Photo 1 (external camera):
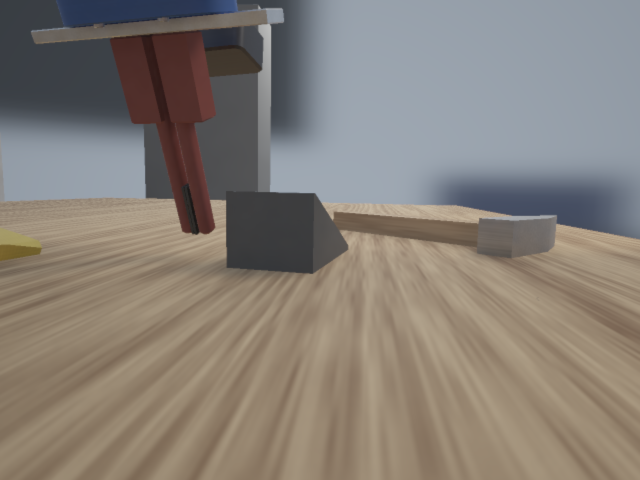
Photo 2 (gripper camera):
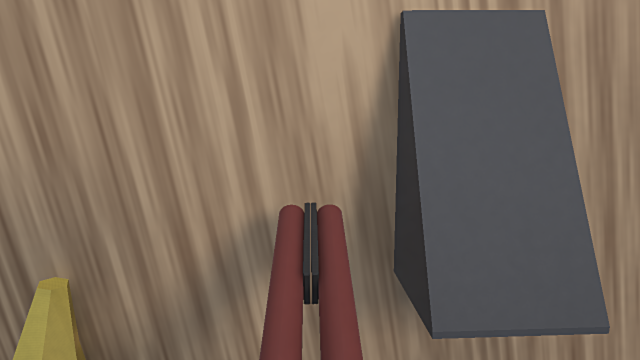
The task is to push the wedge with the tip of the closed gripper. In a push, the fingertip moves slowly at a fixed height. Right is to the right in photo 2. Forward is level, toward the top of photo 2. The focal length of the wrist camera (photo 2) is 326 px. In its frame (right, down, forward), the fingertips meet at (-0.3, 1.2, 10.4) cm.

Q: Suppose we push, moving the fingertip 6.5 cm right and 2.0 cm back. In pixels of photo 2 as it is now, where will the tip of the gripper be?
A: (504, 273)

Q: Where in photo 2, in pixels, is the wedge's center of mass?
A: (478, 193)

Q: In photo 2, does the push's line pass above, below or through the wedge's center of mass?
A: Below it

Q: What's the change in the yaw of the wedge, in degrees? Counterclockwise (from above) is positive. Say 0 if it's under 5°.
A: 40
